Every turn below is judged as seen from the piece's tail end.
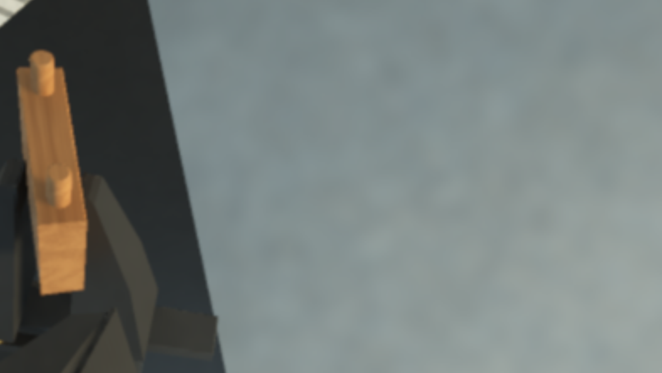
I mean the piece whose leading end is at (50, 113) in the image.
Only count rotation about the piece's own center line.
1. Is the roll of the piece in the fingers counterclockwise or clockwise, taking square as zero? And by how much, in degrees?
20° clockwise
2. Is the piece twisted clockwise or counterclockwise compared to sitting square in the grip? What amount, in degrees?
20° clockwise
